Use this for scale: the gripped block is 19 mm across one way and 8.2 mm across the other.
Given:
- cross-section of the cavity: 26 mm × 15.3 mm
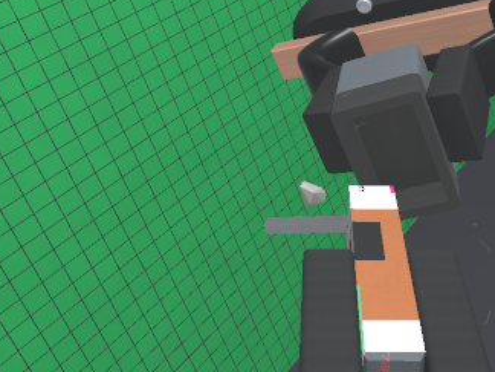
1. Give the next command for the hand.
Tilt the gripped block's tail end 8 degrees left and 2 degrees away from the camera, pivoting on its tip. Twist it 22 degrees counterclockwise, as seen from its tail end. Shift the gripped block 5.1 mm right. Then guide it straight in.
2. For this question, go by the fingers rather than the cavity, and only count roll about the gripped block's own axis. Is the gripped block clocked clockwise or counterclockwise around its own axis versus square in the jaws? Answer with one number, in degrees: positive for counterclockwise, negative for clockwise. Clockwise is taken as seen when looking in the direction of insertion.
0
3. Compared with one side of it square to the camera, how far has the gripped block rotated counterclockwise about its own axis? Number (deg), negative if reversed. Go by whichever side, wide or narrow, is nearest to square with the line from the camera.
-8
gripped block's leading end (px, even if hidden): (368, 225)
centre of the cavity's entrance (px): (396, 161)
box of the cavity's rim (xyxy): [343, 103, 448, 215]
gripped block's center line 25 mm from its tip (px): (381, 339)
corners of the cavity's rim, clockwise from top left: (343, 121), (411, 103), (448, 200), (383, 215)
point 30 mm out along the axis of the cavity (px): (394, 269)
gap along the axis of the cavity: 18.4 mm
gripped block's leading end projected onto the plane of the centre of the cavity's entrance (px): (373, 165)
